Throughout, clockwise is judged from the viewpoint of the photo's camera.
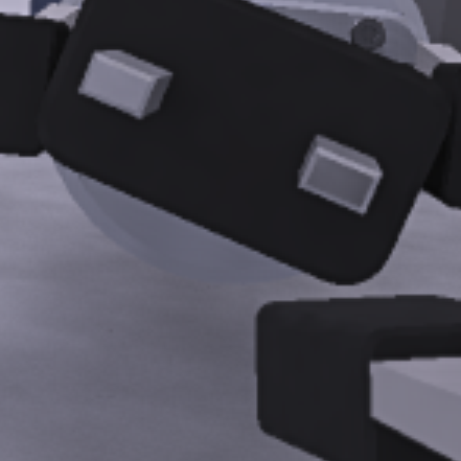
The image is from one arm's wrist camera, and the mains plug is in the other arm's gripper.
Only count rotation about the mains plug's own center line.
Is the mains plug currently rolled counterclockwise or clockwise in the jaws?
clockwise
